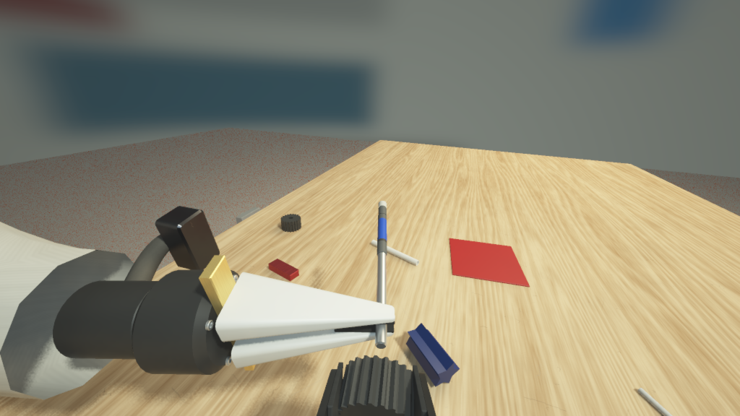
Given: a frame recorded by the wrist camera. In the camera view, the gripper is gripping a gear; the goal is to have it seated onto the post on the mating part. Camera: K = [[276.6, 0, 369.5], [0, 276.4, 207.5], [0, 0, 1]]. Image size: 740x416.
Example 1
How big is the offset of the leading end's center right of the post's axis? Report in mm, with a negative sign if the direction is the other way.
-0.6

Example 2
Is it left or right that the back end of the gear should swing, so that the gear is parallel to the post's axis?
right

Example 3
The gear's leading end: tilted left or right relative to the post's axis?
right

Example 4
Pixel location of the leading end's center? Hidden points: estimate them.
(379, 374)

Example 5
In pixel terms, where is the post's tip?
(381, 346)

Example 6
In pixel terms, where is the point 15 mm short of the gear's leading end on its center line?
(375, 408)

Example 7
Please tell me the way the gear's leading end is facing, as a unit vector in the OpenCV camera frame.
[0.14, -0.54, 0.83]

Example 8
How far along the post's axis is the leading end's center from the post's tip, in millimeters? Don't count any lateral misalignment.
12.8 mm

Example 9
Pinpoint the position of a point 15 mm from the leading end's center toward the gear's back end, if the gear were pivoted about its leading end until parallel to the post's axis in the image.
(378, 409)

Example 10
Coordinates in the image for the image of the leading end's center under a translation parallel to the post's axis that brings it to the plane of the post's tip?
(379, 349)
